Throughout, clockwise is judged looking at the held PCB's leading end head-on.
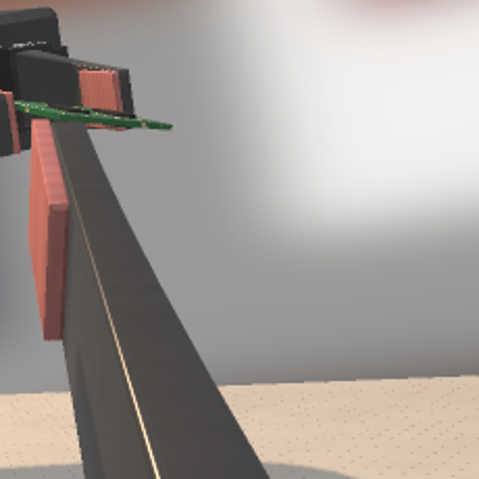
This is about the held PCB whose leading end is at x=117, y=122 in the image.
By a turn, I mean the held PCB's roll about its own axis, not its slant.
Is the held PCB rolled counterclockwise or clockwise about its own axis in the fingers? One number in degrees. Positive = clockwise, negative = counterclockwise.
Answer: 15.0
